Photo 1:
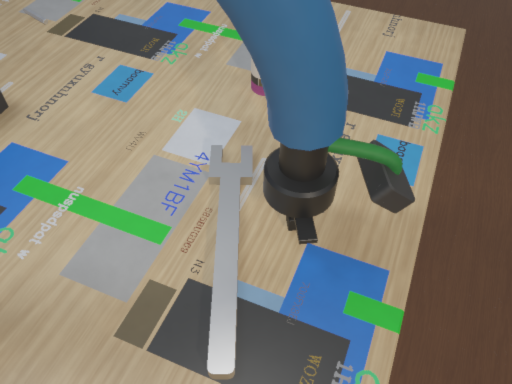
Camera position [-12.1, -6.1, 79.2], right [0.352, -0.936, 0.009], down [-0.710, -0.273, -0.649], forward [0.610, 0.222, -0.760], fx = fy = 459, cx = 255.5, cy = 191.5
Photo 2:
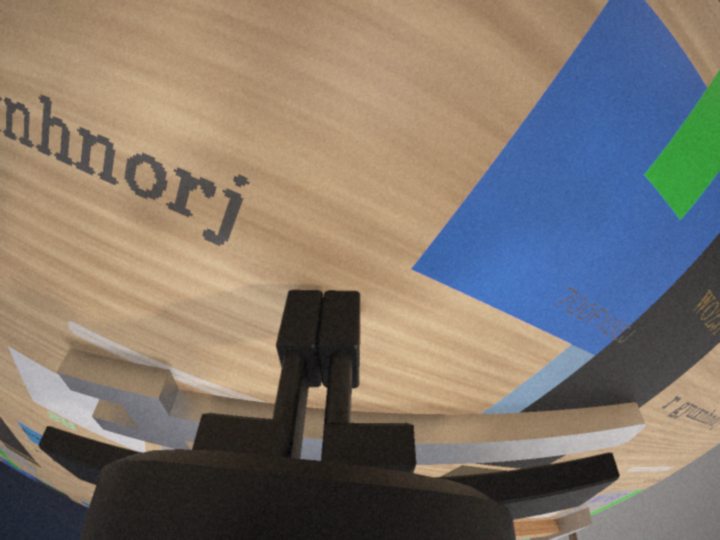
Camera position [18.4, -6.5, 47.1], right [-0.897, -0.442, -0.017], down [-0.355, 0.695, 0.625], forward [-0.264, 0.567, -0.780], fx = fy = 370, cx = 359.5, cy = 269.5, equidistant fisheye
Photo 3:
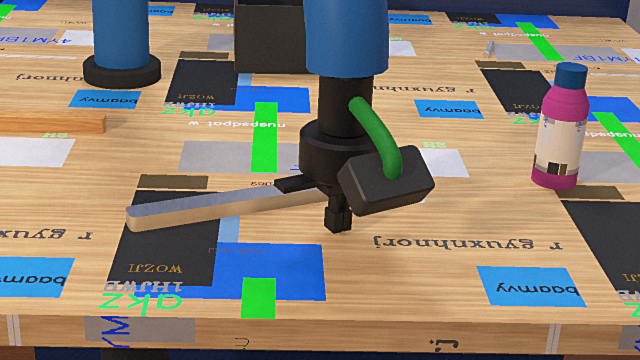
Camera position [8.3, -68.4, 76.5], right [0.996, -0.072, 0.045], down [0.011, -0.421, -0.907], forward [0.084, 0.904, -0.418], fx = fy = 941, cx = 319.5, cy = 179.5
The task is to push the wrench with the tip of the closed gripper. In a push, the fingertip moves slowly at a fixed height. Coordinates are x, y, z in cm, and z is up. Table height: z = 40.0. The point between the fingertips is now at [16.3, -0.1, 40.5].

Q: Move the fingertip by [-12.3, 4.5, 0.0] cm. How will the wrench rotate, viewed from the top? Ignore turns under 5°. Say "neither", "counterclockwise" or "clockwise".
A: clockwise

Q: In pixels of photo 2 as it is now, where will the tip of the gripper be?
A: [528, 448]
